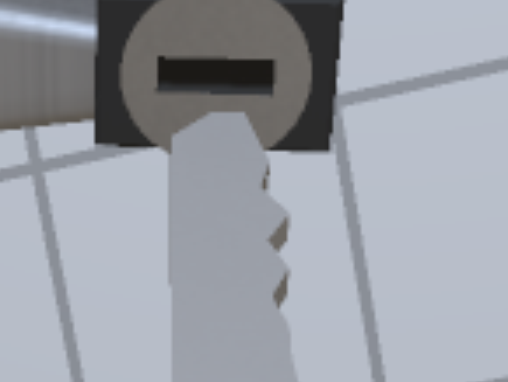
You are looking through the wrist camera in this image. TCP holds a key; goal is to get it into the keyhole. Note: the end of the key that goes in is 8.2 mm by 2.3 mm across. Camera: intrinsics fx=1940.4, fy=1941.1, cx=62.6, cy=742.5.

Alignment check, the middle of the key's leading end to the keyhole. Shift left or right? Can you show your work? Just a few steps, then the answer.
Tip at (227, 126), keyhole at (215, 76)
Gap along the axis ≈ 5.6 mm
Pushed straight in, it lands at (228, 91)
Its miss has a component of 13.6 px right
Scale that way ≈ 13.37 px/mm
Offset = 13.6 / 13.37 = 1.0 mm
Answer: left
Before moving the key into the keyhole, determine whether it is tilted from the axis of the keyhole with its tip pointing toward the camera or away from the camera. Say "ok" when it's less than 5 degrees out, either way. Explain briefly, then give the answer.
Tip at (227, 126)
20 mm back along its center line: (233, 298)
If it were straight, that would be at (220, 267)
The difference has a component of 32.3 px away from the camera
At about 13.43 px/mm, that's 32.3 / 13.43 = 2.4 mm
Its rear end leans asin(2.4 / 20) = 7° that way, so its tip points toward the camera
Answer: toward
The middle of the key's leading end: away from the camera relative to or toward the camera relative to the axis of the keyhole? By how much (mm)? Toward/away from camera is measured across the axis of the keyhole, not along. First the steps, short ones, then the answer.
Tip at (227, 126), keyhole at (215, 76)
Gap along the axis ≈ 5.6 mm
Pushed straight in, it lands at (228, 91)
Its miss has a component of 15.5 px away from the camera
Scale that way ≈ 12.79 px/mm
Offset = 15.5 / 12.79 = 1.2 mm
Answer: away, 1.2 mm
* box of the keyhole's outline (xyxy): [156, 56, 275, 95]
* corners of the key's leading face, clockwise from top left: (210, 112), (244, 112), (243, 140), (209, 139)
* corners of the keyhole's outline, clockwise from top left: (157, 56), (275, 59), (273, 95), (156, 92)
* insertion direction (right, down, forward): [0.08, -0.69, 0.72]
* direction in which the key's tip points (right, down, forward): [0.03, -0.77, 0.63]
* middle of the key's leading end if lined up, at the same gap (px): (213, 110)
